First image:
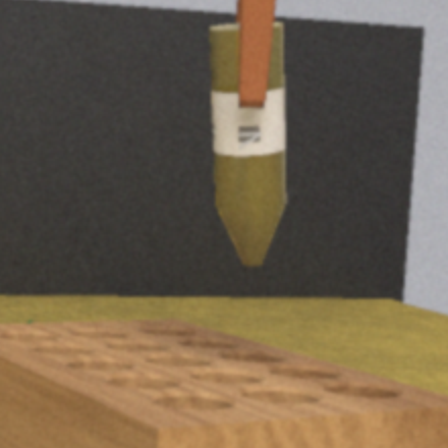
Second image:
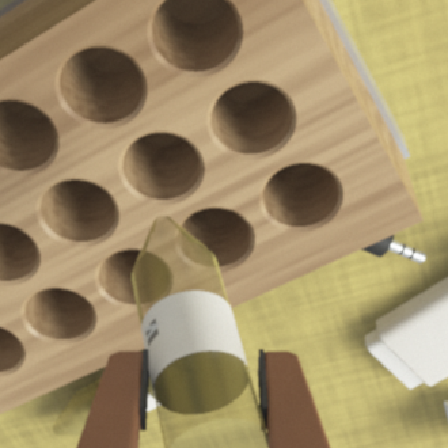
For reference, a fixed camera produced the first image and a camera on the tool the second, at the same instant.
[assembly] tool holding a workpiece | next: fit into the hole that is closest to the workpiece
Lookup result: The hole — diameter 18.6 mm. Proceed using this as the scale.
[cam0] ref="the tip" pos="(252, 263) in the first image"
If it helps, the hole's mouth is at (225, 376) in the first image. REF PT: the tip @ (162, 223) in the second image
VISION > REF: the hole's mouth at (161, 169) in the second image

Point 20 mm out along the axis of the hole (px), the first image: (229, 299)
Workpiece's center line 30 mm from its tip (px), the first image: (249, 145)
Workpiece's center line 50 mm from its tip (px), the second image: (208, 410)
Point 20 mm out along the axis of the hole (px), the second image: (158, 217)
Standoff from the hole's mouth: 29 mm
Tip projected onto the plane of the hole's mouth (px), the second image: (167, 150)
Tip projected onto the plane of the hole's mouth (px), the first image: (245, 378)

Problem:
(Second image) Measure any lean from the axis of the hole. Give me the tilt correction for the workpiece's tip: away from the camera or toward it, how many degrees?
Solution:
Away from the camera, 4°

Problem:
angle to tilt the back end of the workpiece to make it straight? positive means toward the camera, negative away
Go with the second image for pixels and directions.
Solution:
+4°

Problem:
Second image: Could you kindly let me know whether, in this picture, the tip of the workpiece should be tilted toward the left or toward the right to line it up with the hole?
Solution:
The tip should be tilted toward the right.

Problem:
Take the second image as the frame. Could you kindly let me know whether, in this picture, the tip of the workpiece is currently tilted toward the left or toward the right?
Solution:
The tip is tilted toward the left.

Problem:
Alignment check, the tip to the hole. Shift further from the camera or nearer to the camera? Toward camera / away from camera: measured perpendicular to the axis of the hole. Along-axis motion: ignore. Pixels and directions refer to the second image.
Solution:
Further

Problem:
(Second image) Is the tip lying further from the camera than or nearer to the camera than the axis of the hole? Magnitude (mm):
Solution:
Nearer, 5 mm
